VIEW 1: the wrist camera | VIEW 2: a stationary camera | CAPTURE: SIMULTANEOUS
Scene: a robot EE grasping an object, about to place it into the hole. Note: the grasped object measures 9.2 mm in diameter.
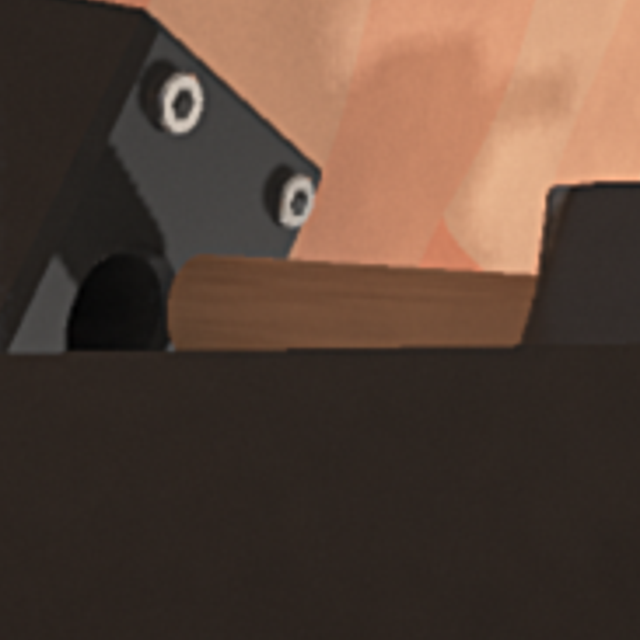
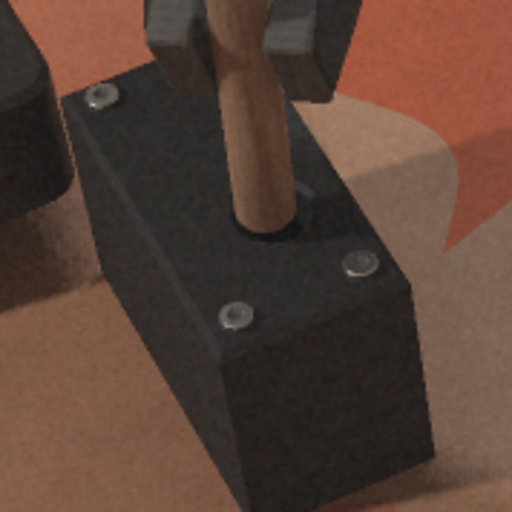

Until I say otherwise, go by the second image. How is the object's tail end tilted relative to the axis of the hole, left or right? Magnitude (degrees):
right, 2°
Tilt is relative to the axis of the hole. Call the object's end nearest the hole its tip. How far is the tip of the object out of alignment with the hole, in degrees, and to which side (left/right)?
2 degrees, left
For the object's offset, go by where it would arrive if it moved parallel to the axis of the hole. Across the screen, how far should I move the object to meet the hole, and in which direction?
1.3 mm to the right
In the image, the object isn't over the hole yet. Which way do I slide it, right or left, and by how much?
Right, 1.3 mm
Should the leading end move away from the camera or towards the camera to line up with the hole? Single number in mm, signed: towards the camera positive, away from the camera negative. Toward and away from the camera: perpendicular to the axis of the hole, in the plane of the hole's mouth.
-3.6
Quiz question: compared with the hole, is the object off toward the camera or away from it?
Toward it
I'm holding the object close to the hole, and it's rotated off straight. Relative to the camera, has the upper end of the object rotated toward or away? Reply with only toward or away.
toward
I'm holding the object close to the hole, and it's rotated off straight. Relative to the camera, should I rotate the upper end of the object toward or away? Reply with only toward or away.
away
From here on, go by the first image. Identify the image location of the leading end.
(199, 308)
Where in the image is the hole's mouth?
(124, 321)
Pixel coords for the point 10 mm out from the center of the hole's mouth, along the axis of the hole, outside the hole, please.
(222, 348)
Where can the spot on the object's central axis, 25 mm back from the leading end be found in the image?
(475, 328)
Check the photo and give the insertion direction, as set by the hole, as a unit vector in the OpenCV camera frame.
[-0.92, -0.20, 0.34]
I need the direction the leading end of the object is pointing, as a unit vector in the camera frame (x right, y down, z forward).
[-0.96, -0.05, 0.27]
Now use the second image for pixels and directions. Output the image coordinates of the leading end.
(265, 207)
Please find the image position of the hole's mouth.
(274, 210)
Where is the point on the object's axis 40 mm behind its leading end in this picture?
(245, 49)
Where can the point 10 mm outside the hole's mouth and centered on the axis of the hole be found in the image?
(266, 164)
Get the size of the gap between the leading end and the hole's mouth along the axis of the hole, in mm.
4.7 mm
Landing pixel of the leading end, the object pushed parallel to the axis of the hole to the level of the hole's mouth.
(269, 228)
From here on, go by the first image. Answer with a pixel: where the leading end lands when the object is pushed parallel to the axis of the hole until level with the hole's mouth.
(154, 296)
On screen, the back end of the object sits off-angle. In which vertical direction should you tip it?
Down
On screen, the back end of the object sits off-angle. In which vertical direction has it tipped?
Up
